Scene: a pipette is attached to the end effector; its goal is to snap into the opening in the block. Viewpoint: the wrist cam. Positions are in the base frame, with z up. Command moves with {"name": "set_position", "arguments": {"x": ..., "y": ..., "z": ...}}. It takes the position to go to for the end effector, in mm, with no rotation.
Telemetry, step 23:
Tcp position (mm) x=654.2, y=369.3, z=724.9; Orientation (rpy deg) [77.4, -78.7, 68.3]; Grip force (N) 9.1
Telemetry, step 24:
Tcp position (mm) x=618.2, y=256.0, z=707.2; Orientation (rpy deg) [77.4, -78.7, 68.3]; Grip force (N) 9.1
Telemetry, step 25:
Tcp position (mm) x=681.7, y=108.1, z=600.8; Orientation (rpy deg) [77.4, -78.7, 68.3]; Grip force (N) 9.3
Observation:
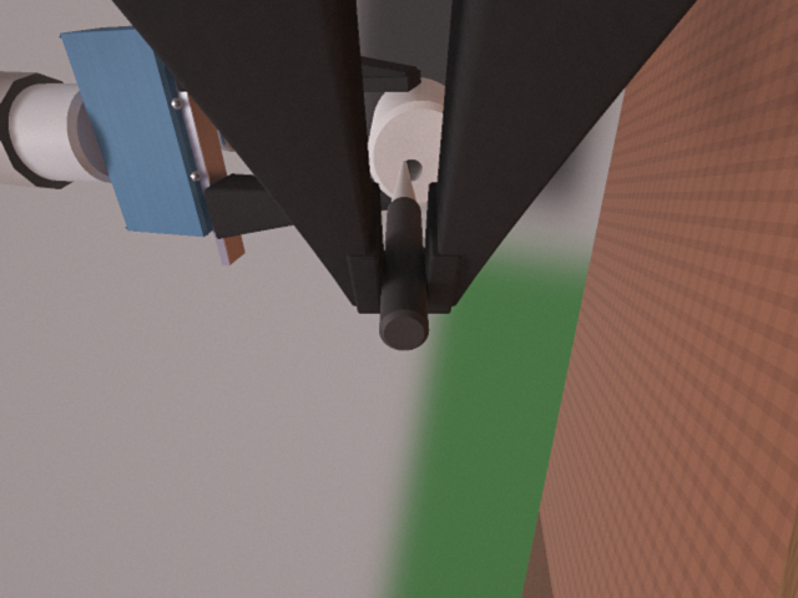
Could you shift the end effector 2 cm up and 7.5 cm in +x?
{"name": "set_position", "arguments": {"x": 756.7, "y": 108.1, "z": 620.8}}

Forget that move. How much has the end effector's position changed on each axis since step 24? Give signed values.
x=63.5, y=-147.9, z=-106.4
